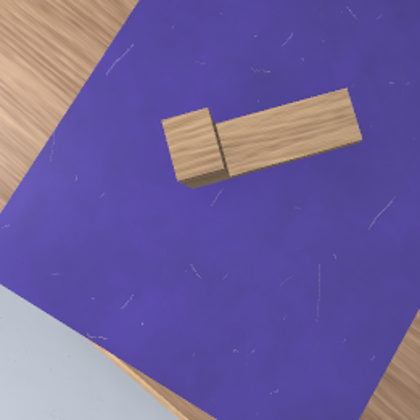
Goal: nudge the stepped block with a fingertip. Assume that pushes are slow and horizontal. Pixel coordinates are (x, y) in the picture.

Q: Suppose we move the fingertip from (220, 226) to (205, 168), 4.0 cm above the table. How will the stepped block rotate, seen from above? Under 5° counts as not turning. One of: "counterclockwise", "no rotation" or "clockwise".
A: clockwise

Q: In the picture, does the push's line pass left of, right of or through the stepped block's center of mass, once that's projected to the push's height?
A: Left of it

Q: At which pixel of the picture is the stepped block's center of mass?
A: (240, 143)

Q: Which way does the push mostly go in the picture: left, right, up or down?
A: up
